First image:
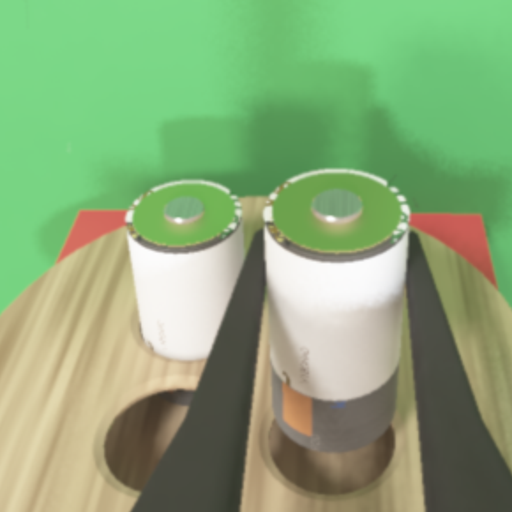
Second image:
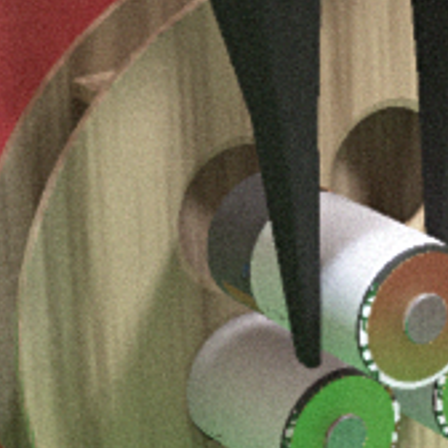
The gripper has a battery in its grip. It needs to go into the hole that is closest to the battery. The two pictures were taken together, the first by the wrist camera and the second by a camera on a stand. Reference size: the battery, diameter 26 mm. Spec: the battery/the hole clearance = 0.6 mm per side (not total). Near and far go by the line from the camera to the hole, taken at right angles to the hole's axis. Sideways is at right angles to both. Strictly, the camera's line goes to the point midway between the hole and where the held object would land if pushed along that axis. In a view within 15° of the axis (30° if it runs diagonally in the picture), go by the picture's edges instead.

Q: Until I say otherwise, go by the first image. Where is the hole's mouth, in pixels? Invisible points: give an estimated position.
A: (332, 433)

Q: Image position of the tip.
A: (334, 400)

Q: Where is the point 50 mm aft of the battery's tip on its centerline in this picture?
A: (337, 209)

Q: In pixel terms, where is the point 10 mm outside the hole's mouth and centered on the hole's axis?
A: (332, 401)

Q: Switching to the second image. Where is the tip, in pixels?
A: (264, 236)

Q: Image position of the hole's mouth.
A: (242, 214)

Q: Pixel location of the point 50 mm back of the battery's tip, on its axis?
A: (422, 317)

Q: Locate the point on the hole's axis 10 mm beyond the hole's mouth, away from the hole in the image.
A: (270, 228)

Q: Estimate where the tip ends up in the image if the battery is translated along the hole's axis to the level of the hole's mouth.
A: (241, 224)

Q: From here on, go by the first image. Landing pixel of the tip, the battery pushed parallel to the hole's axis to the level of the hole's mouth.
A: (334, 426)

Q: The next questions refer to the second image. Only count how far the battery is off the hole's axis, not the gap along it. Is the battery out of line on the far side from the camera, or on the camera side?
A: On the far side from the camera, 0.9 mm.

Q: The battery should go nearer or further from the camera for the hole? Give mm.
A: Nearer, 0.9 mm.

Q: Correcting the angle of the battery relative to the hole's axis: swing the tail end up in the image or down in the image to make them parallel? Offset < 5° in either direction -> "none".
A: none

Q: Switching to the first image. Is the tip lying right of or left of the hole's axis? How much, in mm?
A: right, 0.4 mm
